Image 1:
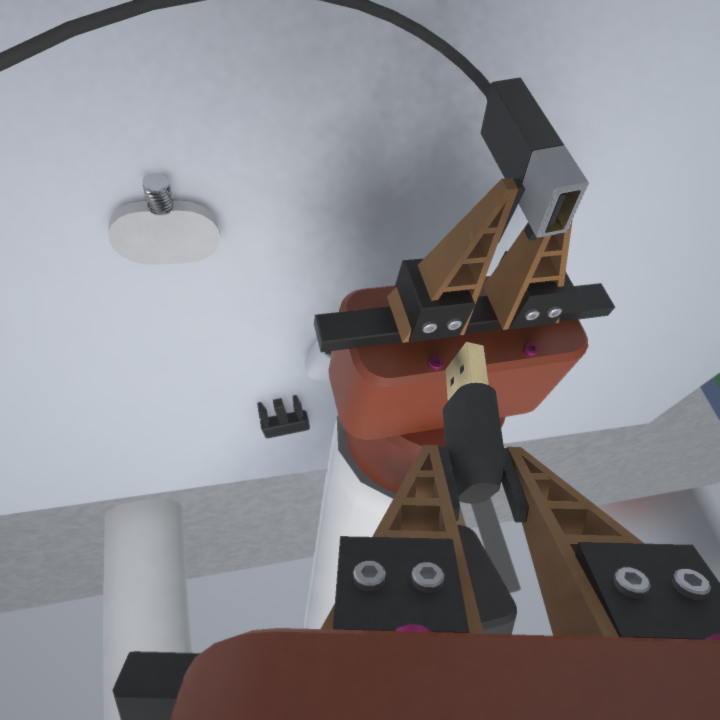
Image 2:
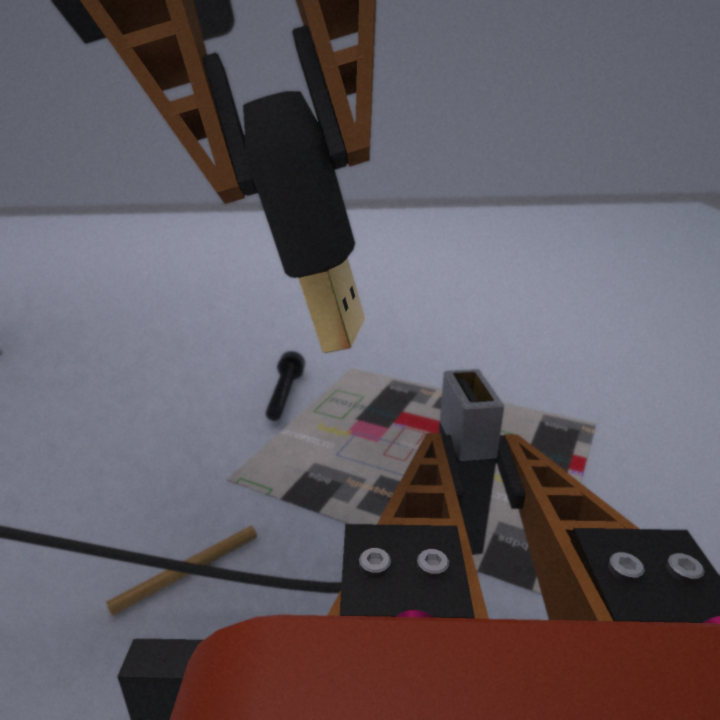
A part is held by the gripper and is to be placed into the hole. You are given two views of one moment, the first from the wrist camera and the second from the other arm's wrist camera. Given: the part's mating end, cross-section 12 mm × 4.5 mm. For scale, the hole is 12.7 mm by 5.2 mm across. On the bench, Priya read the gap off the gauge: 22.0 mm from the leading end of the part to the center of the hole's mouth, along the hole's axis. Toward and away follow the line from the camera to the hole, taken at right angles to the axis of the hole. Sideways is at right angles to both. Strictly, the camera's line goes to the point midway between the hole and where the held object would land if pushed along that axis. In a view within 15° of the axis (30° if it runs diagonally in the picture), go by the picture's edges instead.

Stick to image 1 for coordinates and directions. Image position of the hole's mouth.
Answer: (562, 212)
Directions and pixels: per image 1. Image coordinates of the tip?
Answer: (463, 357)
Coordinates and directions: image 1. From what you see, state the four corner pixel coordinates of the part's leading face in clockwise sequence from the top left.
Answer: (466, 341), (483, 345), (461, 373), (444, 369)
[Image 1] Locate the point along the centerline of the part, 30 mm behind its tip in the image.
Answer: (476, 473)
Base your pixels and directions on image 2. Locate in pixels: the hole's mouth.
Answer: (472, 386)
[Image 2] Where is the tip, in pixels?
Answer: (345, 335)
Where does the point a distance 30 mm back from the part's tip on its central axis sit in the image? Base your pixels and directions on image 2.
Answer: (283, 133)
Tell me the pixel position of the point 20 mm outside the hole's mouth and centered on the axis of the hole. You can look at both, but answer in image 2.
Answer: (482, 296)
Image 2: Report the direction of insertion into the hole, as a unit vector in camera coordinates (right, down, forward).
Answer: [0.00, 0.89, 0.45]
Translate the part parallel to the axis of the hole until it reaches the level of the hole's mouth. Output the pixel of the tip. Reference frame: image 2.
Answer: (346, 452)
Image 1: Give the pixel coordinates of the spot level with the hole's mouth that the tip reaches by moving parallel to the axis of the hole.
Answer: (435, 286)
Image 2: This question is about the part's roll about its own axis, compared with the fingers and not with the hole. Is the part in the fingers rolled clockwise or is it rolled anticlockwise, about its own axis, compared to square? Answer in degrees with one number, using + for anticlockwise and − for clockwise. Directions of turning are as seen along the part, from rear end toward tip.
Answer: -17
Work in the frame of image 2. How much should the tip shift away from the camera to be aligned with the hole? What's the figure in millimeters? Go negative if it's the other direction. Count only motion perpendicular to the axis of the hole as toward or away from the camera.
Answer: 26
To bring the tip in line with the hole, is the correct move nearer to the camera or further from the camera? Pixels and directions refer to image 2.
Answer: Further
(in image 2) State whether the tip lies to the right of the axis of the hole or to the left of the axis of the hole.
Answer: Left
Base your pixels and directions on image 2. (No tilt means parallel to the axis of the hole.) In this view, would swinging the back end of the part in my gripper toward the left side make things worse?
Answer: Yes
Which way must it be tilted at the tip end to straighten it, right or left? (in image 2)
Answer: left
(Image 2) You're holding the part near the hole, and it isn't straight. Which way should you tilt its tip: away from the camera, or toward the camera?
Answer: away
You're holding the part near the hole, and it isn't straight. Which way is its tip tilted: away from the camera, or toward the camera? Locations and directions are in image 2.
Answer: toward
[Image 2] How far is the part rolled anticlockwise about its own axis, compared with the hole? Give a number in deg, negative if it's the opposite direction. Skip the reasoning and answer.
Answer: -18
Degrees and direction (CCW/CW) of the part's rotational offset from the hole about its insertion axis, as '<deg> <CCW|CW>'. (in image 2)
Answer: 18 CW
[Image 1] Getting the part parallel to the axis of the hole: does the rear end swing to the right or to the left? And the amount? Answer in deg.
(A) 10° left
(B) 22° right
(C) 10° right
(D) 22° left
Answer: C
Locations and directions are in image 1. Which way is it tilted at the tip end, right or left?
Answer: right
